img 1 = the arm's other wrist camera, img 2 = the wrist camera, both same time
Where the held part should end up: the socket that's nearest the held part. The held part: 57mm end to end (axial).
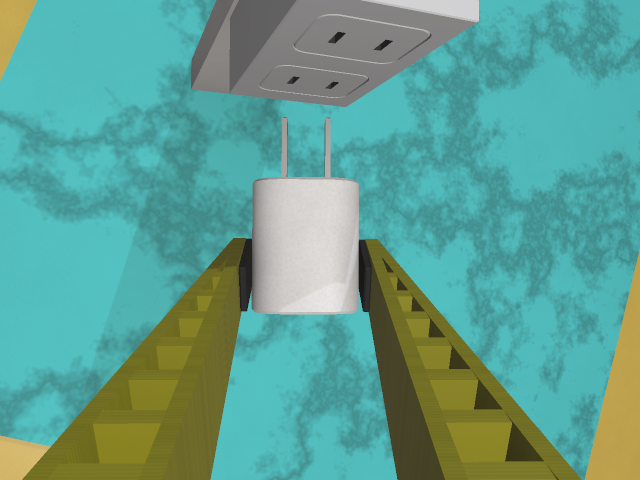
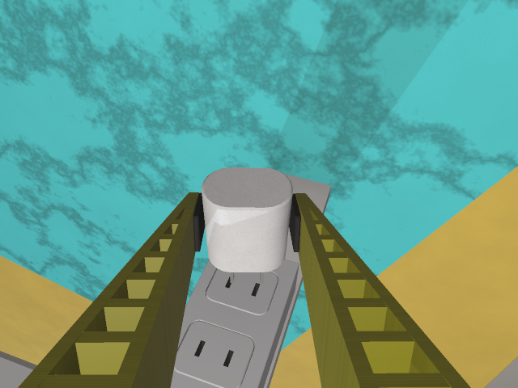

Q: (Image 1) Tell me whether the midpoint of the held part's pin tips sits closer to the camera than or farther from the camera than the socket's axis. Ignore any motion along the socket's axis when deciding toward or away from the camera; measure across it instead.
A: Closer
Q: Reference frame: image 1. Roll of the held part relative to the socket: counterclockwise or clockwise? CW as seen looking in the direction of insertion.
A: Counterclockwise
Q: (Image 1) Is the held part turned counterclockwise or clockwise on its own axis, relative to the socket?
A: Counterclockwise
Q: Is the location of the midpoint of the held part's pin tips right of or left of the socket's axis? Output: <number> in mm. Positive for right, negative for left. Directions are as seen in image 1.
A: -2
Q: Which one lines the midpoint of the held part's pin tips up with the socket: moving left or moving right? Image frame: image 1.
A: Right
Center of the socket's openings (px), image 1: (312, 82)
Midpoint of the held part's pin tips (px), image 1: (306, 119)
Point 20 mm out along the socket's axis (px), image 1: (312, 147)
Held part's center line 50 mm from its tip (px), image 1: (305, 287)
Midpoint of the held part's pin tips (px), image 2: (246, 277)
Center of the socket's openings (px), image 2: (242, 285)
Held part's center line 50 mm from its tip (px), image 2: (247, 200)
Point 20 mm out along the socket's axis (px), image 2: (242, 260)
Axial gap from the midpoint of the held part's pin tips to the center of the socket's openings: 12 mm
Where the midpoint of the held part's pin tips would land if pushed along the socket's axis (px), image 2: (246, 291)
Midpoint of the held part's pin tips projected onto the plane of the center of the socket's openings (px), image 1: (306, 79)
